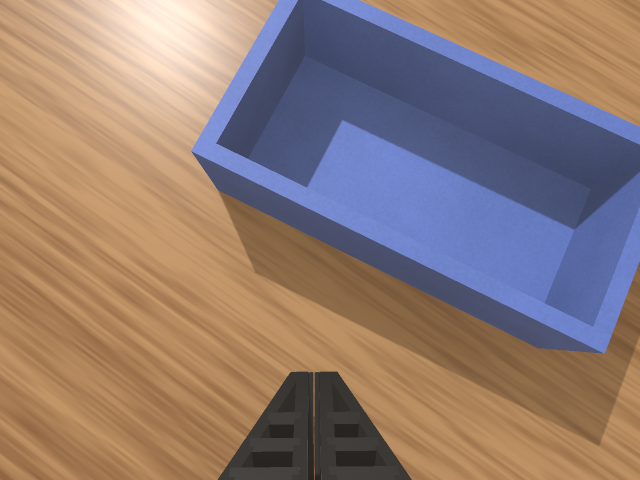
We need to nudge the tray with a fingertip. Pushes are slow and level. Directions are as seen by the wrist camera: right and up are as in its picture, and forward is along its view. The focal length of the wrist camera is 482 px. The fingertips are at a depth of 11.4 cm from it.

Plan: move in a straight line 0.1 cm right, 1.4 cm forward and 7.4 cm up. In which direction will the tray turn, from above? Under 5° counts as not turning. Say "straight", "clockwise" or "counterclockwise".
clockwise
